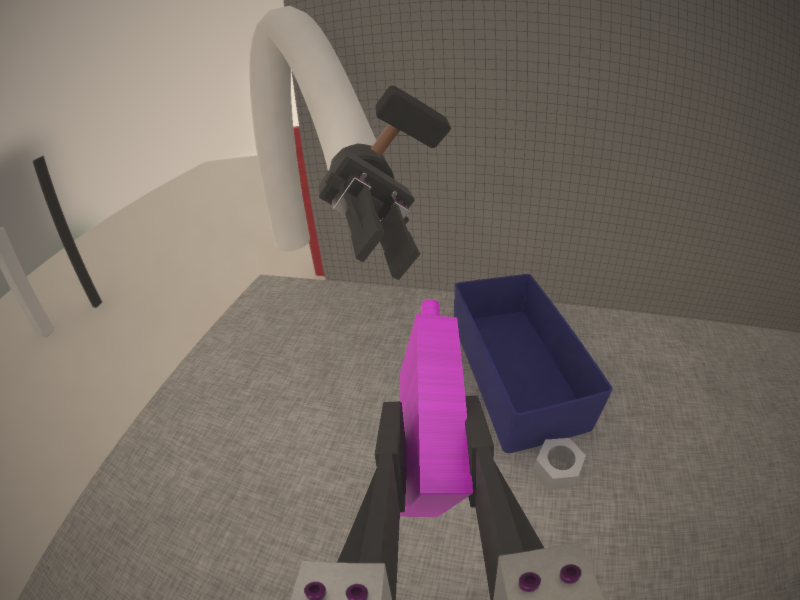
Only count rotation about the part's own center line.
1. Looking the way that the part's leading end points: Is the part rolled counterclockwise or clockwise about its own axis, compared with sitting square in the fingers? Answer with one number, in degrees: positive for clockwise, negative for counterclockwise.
13.3
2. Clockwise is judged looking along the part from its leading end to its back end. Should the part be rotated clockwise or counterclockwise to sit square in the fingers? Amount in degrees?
clockwise, 13.3 degrees
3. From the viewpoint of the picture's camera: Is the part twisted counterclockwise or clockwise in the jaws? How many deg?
clockwise, 13.3 degrees
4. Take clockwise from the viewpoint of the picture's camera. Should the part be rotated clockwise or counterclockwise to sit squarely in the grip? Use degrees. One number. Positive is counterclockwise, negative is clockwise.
13.3
